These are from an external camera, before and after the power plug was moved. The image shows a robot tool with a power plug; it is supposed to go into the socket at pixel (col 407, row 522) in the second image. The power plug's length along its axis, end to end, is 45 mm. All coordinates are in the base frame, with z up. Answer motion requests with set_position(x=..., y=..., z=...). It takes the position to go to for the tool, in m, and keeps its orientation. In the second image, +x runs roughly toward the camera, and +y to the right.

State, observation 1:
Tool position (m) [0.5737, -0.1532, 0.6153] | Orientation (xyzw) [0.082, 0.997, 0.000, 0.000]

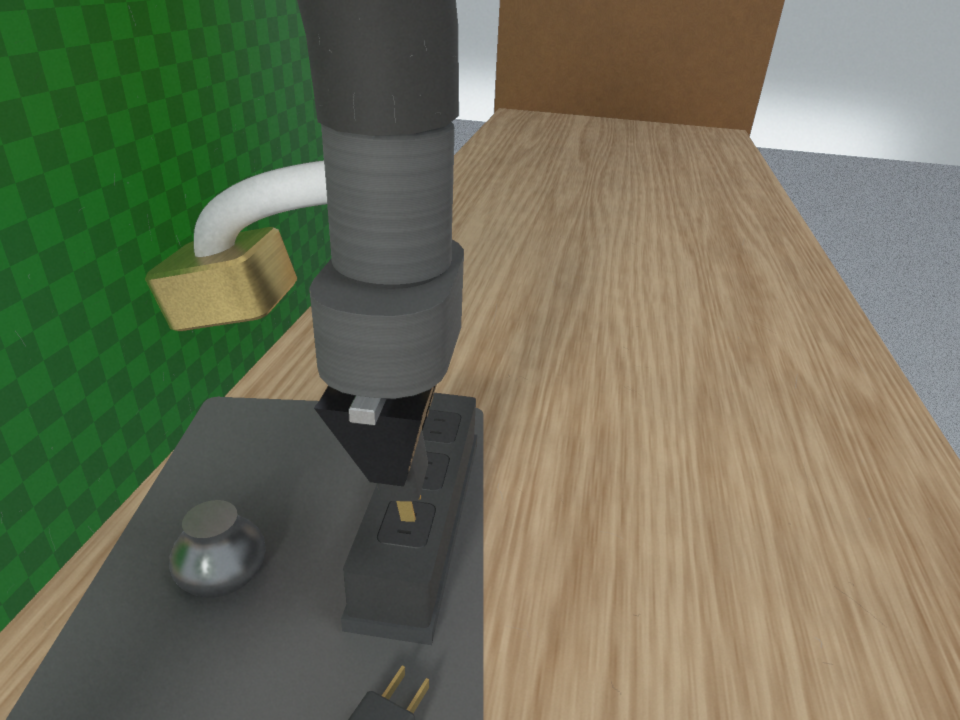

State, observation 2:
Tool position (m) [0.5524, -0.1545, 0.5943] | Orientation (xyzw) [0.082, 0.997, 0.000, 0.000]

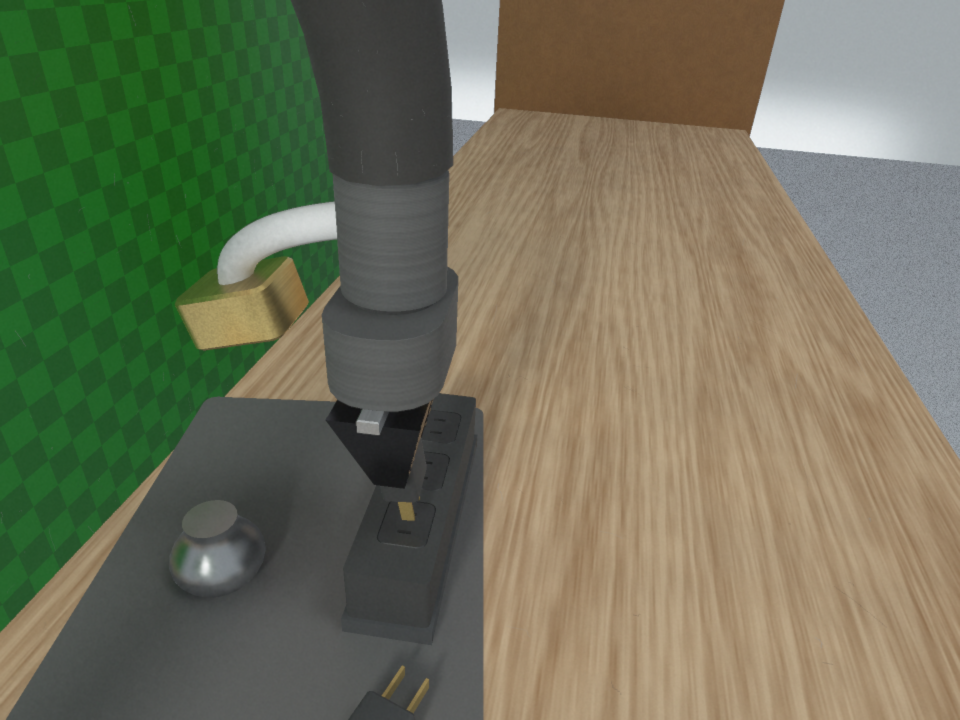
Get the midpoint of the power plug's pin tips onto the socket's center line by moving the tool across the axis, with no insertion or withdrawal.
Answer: set_position(x=0.5538, y=-0.1566, z=0.5943)
